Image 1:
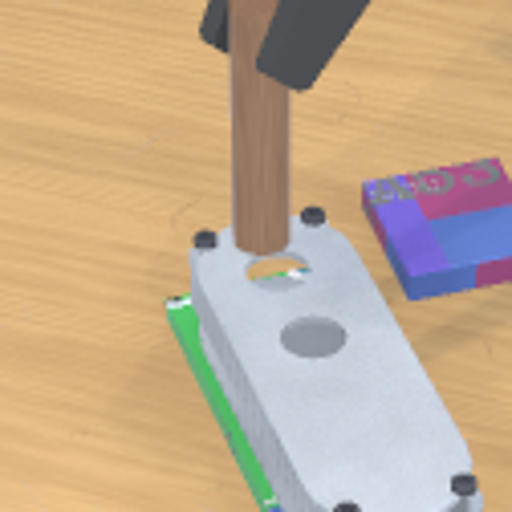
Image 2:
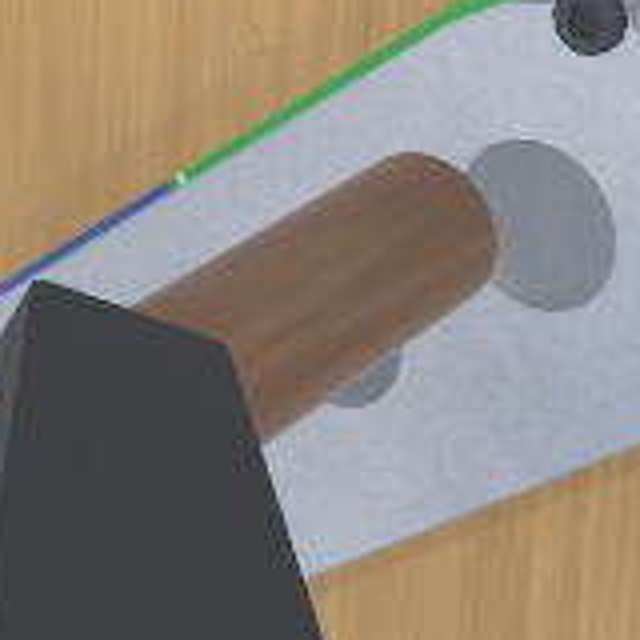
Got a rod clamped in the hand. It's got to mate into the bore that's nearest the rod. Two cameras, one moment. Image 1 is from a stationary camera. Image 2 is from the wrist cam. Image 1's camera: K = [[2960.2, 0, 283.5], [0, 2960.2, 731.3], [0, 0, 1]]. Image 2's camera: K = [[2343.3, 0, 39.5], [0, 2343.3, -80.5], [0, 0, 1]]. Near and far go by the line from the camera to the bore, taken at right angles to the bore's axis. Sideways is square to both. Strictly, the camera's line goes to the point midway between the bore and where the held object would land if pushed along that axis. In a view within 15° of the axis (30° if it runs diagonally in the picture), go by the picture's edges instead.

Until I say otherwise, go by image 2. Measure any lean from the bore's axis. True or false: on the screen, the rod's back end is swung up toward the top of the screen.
False

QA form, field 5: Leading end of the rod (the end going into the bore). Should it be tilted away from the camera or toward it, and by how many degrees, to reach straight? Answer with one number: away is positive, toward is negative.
-3.0°

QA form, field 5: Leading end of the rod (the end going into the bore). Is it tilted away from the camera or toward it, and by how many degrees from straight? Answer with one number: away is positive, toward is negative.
3.0°

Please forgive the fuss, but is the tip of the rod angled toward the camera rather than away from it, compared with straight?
No

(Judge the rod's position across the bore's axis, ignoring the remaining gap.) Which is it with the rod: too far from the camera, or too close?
Too far from the camera, 1.5 mm.

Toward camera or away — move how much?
1.5 mm toward the camera.

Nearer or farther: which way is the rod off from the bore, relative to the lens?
Farther

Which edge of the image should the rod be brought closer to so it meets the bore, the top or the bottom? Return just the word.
bottom

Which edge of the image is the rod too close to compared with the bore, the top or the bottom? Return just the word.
top

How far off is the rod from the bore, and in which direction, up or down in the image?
4.1 mm up
